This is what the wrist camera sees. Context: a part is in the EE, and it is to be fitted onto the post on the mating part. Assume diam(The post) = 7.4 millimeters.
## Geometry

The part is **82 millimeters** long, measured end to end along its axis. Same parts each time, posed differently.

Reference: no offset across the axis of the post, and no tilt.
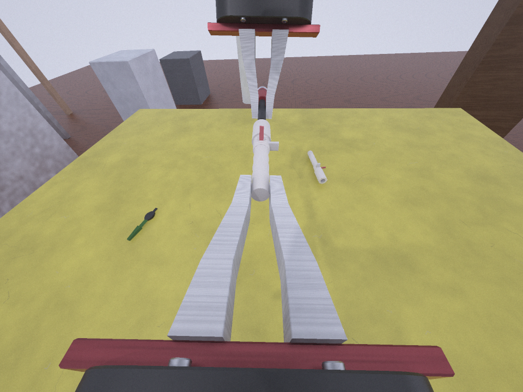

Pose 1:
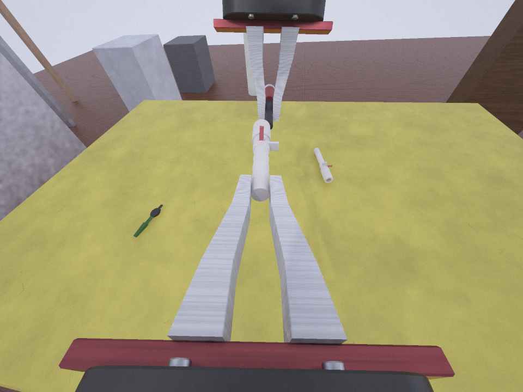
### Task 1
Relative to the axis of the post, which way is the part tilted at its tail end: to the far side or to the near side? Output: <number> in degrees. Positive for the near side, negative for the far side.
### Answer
3.1
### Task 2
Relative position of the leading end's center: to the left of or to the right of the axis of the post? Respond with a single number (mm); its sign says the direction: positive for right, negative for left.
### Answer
-6
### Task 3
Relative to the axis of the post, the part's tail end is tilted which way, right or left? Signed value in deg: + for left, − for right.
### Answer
-1.5
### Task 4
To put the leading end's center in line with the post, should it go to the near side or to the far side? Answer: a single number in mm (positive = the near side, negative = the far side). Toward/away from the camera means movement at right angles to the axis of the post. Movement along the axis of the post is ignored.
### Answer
0
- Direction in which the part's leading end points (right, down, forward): [0.01, -0.68, 0.73]

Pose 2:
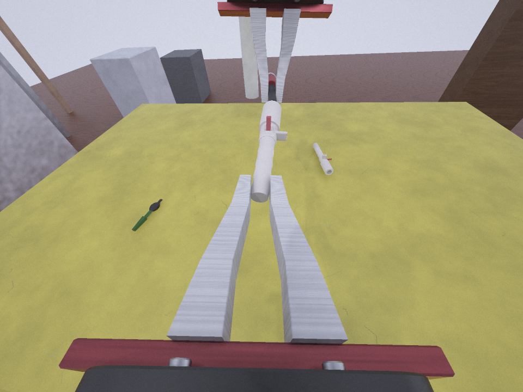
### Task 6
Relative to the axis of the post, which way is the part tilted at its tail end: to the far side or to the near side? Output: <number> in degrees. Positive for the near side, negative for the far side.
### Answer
-11.4
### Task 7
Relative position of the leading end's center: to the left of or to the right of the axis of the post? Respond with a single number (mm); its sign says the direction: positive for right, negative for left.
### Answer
-1
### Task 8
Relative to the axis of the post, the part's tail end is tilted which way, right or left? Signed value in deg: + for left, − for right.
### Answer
7.6
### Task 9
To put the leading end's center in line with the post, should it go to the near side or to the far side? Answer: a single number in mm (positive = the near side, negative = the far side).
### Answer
-3
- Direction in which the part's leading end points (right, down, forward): [0.12, -0.81, 0.57]

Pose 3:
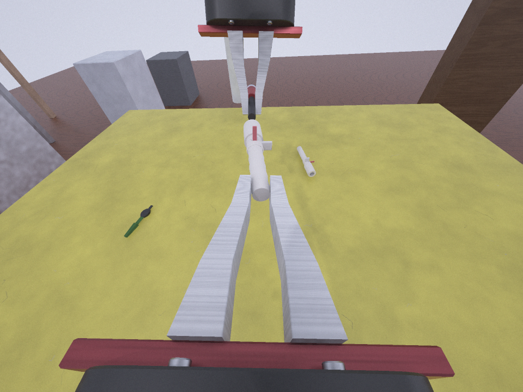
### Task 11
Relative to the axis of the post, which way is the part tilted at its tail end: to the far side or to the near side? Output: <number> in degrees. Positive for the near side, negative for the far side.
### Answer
0.1
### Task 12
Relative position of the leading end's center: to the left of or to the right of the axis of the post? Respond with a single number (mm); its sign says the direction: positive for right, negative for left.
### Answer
0
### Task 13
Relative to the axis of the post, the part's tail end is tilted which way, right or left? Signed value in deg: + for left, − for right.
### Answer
-3.1
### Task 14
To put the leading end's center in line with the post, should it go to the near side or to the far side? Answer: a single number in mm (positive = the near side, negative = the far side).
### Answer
-2
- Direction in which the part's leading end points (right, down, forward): [-0.09, -0.68, 0.73]

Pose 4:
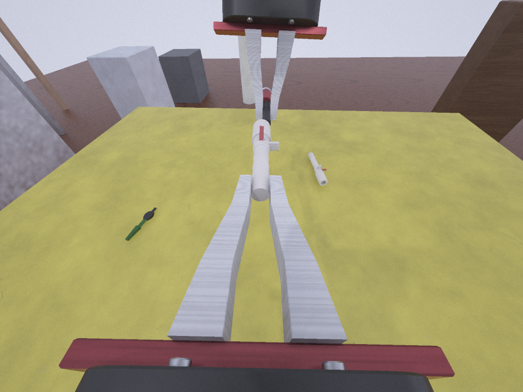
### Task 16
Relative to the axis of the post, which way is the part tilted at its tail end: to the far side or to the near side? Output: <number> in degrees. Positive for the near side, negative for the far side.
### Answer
0.0
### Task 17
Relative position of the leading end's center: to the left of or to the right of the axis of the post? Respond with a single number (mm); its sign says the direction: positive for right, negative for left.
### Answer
-4
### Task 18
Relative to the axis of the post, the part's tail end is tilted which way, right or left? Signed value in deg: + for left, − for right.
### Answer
0.0
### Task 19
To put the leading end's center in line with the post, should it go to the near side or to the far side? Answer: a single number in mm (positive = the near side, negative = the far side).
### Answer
0
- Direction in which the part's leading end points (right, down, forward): [0.01, -0.68, 0.73]

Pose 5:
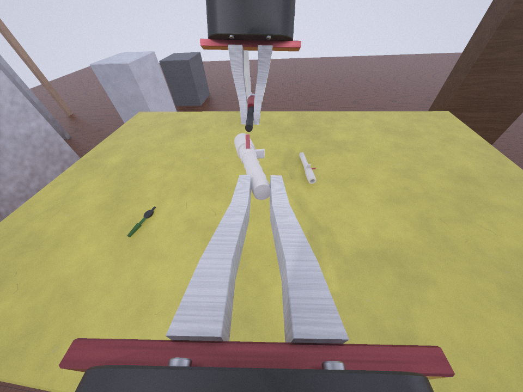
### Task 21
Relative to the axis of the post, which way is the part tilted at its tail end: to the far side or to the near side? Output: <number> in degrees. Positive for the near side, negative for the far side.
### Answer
11.2
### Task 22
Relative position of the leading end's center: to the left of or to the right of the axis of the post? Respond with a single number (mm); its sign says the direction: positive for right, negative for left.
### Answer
-4
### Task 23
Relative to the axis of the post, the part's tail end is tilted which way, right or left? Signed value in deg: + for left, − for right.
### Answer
-10.4
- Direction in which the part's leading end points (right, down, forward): [-0.20, -0.54, 0.82]
